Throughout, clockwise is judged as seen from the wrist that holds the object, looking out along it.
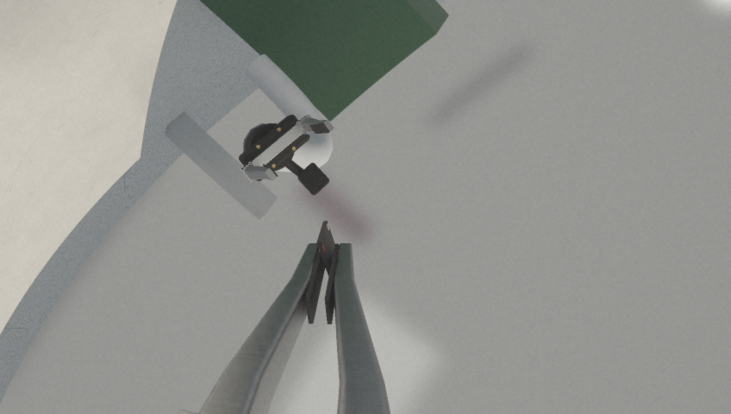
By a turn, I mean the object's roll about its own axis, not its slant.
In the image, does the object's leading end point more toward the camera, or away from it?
away
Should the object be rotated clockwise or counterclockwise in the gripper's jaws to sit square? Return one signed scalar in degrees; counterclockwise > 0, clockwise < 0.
-15.2
